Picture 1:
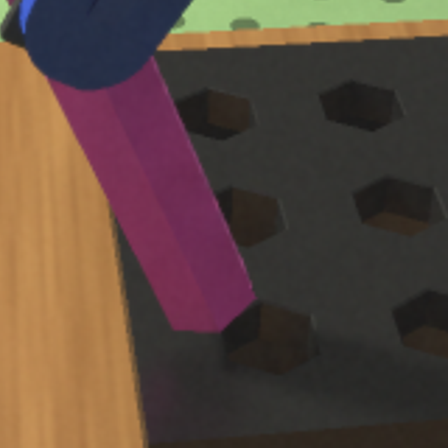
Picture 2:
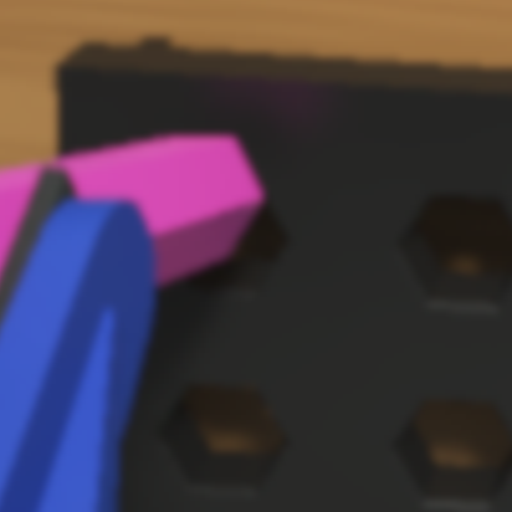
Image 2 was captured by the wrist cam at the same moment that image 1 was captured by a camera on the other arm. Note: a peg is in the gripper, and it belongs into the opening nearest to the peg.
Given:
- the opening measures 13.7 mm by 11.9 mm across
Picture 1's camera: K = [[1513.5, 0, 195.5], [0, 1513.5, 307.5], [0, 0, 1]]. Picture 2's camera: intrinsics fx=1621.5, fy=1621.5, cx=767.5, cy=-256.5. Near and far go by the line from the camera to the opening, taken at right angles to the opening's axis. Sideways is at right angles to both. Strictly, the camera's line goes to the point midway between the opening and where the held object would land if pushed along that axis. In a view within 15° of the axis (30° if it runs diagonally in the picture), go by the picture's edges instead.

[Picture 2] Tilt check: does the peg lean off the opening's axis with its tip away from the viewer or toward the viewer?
away
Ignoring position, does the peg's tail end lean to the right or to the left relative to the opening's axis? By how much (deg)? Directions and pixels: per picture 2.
11° left
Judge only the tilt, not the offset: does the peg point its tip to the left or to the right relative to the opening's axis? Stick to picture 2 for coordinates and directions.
right
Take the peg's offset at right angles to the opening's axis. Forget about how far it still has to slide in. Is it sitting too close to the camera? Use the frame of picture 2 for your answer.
Yes
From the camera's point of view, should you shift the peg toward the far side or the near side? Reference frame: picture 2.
The far side
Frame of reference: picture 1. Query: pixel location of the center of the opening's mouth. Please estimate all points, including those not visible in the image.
[270, 336]
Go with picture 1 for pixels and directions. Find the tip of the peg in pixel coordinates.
[211, 302]
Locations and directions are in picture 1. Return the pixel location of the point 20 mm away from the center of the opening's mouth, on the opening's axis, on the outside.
[279, 215]
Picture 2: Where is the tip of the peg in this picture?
[200, 196]
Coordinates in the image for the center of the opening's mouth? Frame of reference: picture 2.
[221, 237]
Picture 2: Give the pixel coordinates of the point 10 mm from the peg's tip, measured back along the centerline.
[163, 207]
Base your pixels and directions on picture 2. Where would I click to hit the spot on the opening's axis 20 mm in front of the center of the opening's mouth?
[145, 343]
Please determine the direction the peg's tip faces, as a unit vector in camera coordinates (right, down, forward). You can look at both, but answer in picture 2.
[0.00, 0.17, 0.99]
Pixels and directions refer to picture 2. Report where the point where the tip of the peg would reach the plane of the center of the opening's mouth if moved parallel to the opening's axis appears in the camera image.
[223, 167]
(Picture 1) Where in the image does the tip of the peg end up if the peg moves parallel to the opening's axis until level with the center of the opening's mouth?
[210, 339]
